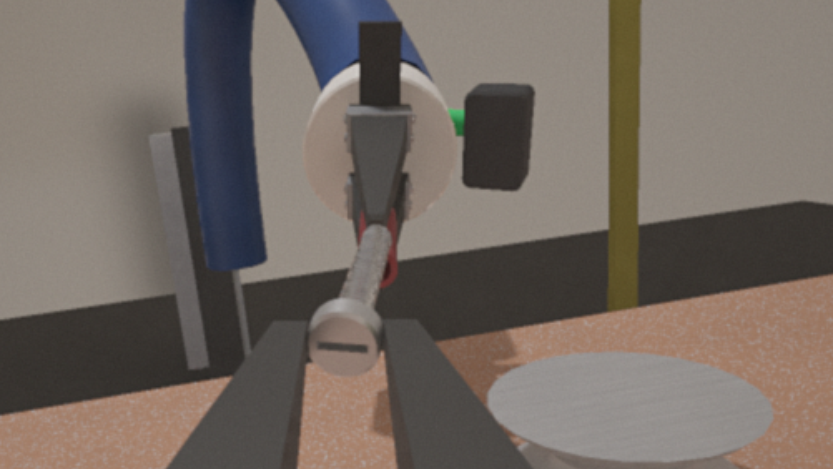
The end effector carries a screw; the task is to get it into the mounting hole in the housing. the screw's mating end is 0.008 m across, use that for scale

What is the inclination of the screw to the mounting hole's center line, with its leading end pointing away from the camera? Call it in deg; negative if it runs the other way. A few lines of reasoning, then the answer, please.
If it were straight, the screw would be seen about 23° from end-on
It's seen about 24° from end-on
Its tail end leans 24 - 23 = 1° away from the camera, so its leading end points towards the camera
=> -1
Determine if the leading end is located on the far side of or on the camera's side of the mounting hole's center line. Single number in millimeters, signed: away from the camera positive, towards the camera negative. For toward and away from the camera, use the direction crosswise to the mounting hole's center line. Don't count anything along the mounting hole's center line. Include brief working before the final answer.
Leading end at (377, 238), mounting hole at (376, 269)
Gap along the axis ≈ 21.3 mm
Pushed straight in, it lands at (378, 210)
Its miss has a component of 59.4 px towards the camera
Scale that way ≈ 3.12 px/mm
Offset = 59.4 / 3.12 = 19.0 mm
=> -19.0
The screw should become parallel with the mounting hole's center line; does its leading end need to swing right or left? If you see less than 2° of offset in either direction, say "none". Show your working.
Leading end at (377, 238)
50 mm back along its center line: (347, 332)
If it were straight, that would be at (374, 333)
The difference has a component of 27.3 px left
At about 4.92 px/mm, that's 27.3 / 4.92 = 5.5 mm
Its tail end leans asin(5.5 / 50) = 6° that way, so its leading end points right
=> Left
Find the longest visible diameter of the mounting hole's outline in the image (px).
29
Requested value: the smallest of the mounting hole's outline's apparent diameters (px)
27
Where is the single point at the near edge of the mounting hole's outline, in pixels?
(377, 256)
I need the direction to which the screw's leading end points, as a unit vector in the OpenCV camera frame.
[0.17, -0.47, 0.87]
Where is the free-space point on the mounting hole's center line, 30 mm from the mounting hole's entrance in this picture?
(375, 317)
